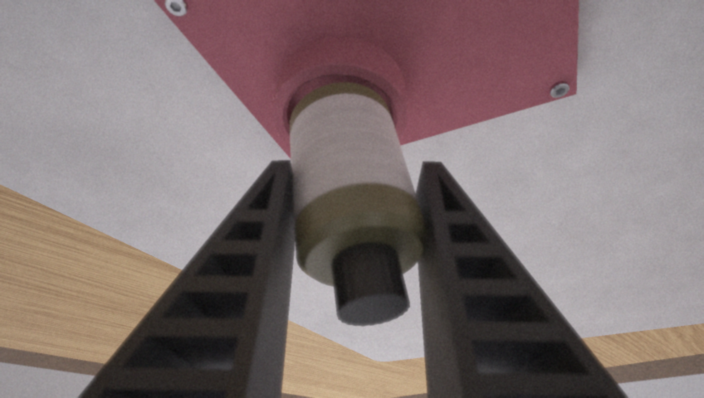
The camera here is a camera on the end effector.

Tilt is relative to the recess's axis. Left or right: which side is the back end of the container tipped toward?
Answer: Right
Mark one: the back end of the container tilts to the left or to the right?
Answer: right
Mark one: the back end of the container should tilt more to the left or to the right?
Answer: left
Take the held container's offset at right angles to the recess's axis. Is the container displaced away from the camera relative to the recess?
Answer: No
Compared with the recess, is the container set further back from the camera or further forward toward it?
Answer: Further forward
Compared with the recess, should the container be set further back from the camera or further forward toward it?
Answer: Further back
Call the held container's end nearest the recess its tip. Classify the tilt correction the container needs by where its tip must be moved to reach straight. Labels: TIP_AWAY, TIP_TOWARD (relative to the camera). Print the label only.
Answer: TIP_TOWARD
